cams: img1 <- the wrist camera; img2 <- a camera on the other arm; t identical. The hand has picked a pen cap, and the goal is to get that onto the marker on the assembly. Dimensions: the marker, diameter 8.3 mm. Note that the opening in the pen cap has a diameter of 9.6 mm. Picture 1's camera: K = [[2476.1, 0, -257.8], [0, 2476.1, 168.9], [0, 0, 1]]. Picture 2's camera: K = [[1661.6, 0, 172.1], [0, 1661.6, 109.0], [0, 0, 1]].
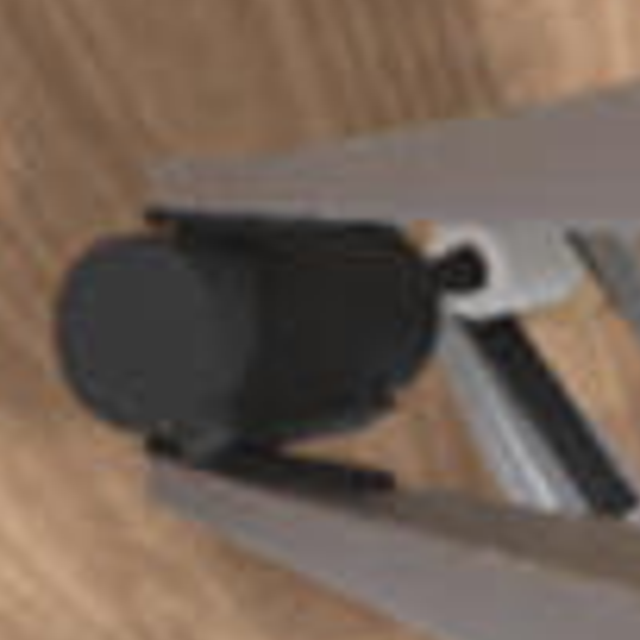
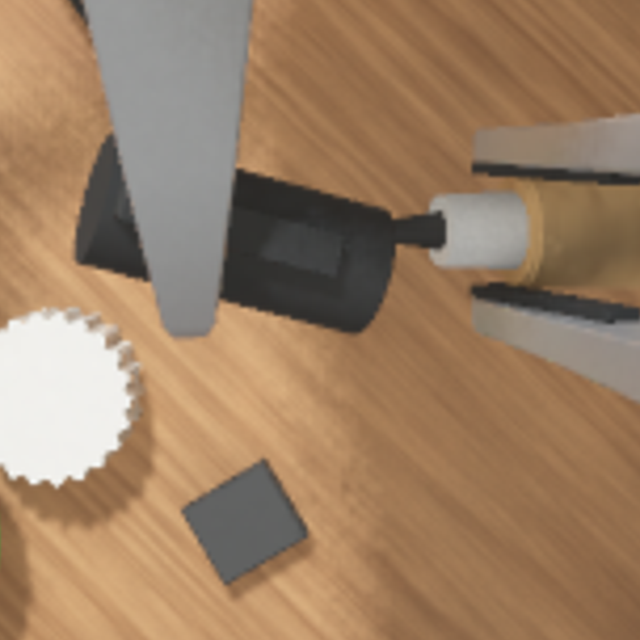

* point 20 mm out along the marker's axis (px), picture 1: [227, 336]
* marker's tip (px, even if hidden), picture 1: [419, 283]

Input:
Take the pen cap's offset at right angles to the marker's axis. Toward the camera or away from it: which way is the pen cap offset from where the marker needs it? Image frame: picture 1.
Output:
Away

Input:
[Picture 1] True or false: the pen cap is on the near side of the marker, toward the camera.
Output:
False
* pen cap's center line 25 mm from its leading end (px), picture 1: [174, 329]
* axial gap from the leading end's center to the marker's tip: 2.1 mm

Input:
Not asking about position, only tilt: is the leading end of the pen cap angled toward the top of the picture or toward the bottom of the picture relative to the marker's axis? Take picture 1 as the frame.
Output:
down

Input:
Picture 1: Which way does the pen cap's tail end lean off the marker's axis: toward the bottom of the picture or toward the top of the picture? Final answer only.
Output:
up
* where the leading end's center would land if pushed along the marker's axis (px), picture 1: [382, 303]

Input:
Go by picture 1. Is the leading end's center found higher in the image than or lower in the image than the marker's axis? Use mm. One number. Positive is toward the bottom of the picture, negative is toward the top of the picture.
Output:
0.7
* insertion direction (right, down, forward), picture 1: [0.82, -0.16, 0.55]
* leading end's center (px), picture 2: [370, 272]
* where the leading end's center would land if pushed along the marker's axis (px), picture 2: [389, 271]
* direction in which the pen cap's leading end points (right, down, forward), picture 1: [0.70, -0.02, 0.72]
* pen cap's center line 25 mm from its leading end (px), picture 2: [140, 210]

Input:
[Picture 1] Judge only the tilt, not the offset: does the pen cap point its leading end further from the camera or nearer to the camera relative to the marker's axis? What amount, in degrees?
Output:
further, 14°

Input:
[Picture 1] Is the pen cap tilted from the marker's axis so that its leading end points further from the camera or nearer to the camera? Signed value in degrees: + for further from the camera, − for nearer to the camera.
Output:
14
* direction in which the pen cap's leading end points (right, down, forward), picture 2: [0.94, 0.27, 0.19]
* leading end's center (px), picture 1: [363, 308]
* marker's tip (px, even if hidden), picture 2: [390, 231]
